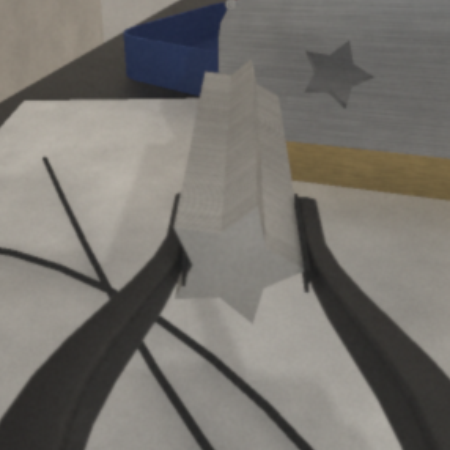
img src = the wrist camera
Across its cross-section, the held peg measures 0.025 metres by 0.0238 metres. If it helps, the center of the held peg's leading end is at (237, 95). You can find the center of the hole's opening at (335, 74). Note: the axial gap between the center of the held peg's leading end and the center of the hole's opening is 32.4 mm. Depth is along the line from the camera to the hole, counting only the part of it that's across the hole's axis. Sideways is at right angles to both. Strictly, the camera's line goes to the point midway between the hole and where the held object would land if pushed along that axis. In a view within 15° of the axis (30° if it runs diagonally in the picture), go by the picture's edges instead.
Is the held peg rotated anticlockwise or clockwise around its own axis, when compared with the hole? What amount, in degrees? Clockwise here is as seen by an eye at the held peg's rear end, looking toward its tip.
Clockwise, 2°
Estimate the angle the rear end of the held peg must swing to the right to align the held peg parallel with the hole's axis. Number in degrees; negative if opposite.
-13
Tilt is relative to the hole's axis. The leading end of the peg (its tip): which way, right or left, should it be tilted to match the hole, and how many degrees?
Right, 13°
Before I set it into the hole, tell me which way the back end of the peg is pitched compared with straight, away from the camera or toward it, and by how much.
Toward the camera by 7°
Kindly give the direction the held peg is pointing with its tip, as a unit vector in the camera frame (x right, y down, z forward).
[0.08, -0.34, 0.94]
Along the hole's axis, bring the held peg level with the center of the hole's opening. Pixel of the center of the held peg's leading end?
(260, 66)
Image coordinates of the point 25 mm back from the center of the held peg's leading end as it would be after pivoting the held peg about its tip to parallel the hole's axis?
(214, 123)
